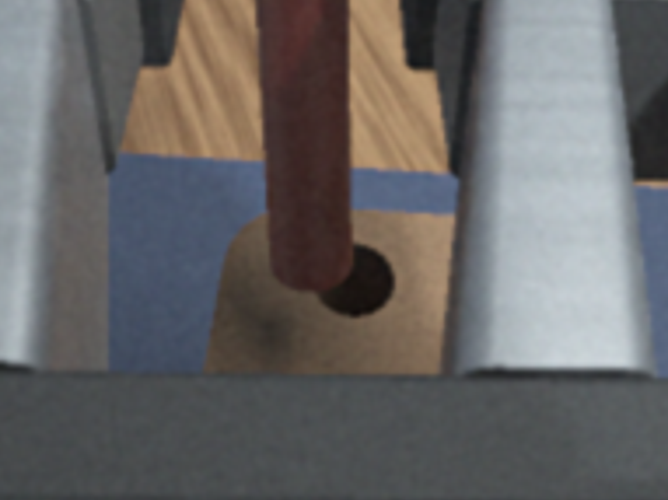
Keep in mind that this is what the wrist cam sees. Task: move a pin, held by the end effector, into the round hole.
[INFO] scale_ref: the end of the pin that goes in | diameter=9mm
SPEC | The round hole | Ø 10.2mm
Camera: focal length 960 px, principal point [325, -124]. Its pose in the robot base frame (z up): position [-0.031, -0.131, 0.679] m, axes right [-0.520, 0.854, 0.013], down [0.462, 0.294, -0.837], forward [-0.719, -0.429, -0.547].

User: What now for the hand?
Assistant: Tilt the pin's back end 2° right and 11° to the near side, pivoting on its tip. Move the pin 0.49 cm right and 0.76 cm to the far side. Then slide it straight in.
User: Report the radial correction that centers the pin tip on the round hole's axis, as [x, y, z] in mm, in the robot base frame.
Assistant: [-9.1, 0.6, 0.0]
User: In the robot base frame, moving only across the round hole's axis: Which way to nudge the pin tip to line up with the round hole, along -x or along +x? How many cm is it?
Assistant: -x, 0.91 cm
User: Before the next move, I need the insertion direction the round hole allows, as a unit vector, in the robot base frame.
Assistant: [0.00, 0.00, -1.00]
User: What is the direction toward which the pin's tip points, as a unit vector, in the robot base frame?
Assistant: [0.15, 0.13, -0.98]
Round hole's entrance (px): [353, 279]
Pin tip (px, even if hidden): [311, 267]
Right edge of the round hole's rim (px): [395, 280]
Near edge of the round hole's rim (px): [353, 317]
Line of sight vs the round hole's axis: 34°
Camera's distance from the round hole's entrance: 12.8 cm
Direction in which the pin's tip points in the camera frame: [0.02, 0.93, 0.38]
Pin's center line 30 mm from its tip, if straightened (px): [313, 66]
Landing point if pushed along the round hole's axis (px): [310, 336]
